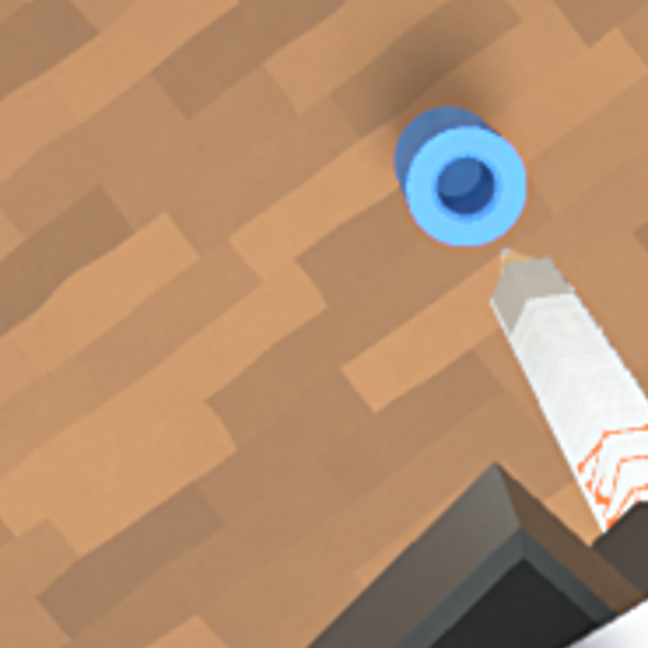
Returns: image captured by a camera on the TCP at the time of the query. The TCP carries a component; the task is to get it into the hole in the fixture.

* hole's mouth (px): (466,187)
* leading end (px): (506,252)
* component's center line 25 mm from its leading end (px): (536,304)
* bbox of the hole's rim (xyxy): [437, 157, 496, 216]
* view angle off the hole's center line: 11°
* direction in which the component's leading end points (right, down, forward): [-0.07, -0.23, 0.97]
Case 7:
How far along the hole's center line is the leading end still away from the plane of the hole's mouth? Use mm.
Hard to tell from nearly end-on: probably 55 to 87 mm. A look from the side would help.
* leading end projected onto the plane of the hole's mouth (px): (446,166)
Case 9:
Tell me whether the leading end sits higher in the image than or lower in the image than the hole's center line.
higher
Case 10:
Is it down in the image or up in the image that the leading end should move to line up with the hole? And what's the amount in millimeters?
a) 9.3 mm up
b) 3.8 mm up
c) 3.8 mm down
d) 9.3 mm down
c
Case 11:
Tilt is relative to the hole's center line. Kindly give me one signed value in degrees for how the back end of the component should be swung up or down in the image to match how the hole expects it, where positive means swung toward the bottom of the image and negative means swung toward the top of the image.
-3°
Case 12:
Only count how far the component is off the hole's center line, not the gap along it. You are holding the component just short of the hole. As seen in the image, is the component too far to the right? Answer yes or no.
No
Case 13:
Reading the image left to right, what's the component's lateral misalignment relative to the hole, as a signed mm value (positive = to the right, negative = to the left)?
-3.8 mm
